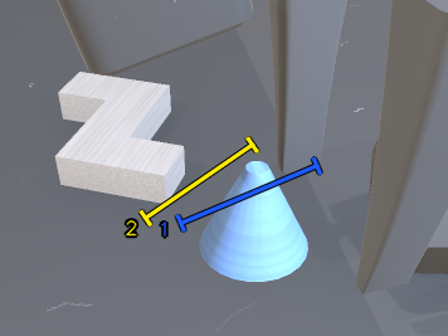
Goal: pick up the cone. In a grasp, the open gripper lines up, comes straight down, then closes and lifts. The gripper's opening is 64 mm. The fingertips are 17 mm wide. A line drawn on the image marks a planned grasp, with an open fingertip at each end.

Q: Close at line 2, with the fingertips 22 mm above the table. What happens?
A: The fingers miss it, and close on air.
